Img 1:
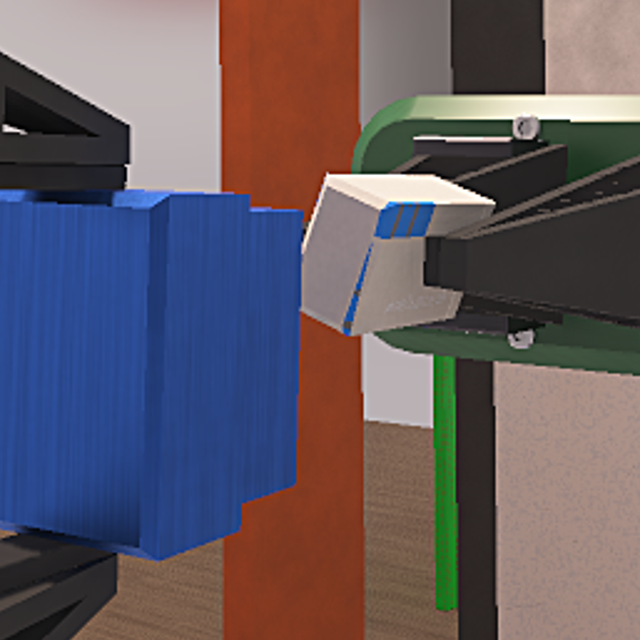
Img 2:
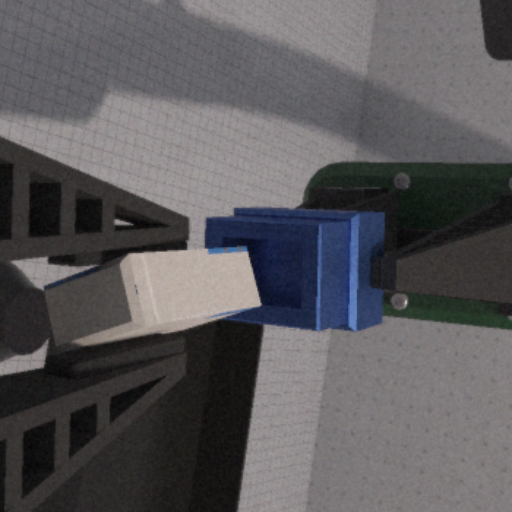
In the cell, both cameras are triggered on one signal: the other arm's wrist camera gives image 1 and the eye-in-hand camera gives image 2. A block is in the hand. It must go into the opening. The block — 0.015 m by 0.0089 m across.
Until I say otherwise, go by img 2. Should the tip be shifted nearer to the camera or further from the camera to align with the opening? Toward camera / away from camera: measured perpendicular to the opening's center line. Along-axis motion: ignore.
Further

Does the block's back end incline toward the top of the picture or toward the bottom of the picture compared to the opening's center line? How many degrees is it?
1° up

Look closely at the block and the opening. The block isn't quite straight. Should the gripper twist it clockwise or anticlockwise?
clockwise

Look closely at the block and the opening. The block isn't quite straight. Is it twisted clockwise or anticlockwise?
anticlockwise

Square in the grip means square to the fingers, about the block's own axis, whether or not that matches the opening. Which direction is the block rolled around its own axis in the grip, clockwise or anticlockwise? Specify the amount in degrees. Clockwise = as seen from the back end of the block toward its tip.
20° anticlockwise

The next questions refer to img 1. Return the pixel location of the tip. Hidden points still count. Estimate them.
[333, 254]

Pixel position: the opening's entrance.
[216, 338]

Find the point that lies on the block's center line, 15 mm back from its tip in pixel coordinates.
[399, 249]

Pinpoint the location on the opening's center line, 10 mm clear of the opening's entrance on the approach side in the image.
[272, 329]

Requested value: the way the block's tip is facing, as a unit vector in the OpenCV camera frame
[-0.53, -0.02, -0.85]

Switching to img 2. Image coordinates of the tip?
[217, 288]

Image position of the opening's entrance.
[258, 271]

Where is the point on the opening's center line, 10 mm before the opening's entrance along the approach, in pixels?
[226, 276]

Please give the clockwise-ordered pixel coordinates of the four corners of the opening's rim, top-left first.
[218, 236], [303, 242], [301, 309], [217, 300]

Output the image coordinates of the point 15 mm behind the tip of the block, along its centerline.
[152, 297]

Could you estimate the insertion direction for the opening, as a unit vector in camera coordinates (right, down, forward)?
[0.51, 0.02, 0.86]

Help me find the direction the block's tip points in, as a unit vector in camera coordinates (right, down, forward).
[0.51, 0.04, 0.86]

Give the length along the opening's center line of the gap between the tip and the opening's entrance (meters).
0.0223

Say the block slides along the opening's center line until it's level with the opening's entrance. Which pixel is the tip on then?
[292, 276]

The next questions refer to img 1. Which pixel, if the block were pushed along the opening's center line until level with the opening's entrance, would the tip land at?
[216, 264]

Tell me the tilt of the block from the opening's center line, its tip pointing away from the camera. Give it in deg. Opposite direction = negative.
1
